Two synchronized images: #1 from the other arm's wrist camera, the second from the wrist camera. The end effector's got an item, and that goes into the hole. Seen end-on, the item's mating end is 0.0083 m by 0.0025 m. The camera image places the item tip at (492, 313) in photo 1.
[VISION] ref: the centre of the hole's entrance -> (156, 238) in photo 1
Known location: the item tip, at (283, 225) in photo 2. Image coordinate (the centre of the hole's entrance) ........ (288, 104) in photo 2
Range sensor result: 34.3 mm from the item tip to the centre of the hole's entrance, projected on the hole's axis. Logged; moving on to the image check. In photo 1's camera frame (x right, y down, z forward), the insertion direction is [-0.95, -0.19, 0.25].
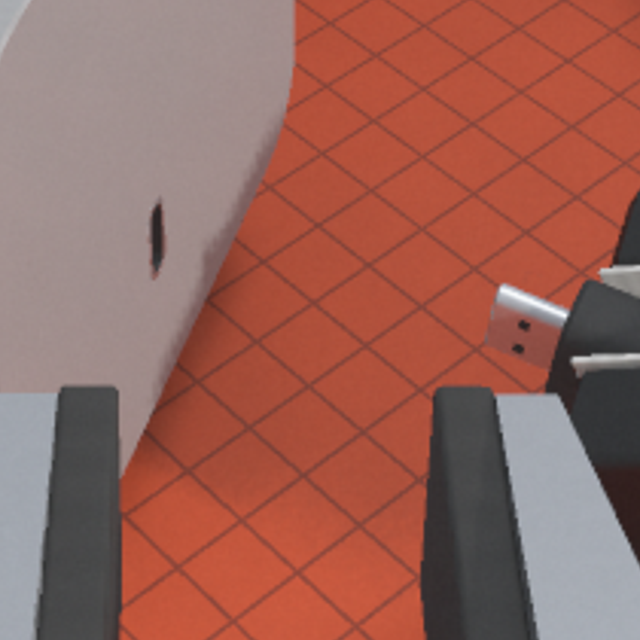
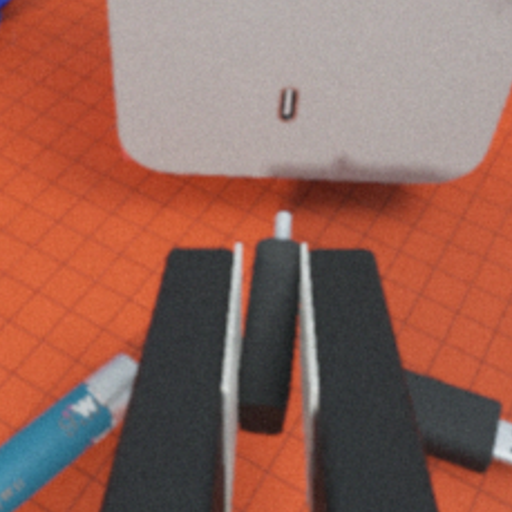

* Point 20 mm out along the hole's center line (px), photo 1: (351, 284)
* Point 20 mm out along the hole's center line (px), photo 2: (290, 175)
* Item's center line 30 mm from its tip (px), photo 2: (264, 387)
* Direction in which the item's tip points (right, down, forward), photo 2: [0.11, -0.80, 0.59]
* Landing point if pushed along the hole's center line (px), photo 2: (280, 95)
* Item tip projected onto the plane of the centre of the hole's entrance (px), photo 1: (149, 233)
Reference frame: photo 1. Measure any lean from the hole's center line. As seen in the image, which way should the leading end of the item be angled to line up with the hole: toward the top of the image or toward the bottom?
bottom
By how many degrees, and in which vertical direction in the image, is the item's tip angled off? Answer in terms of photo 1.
9° up
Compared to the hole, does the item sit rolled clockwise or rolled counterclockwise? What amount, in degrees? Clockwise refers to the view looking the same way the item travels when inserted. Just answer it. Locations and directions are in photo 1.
Counterclockwise, 4°
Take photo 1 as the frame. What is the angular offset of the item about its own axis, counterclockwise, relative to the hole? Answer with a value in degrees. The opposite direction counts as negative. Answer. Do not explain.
+4
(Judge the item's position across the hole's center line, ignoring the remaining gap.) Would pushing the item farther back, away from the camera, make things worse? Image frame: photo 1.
No
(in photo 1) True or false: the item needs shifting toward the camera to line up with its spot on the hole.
False
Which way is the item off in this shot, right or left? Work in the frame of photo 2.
It's off to the left.
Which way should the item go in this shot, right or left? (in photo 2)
It should go right.
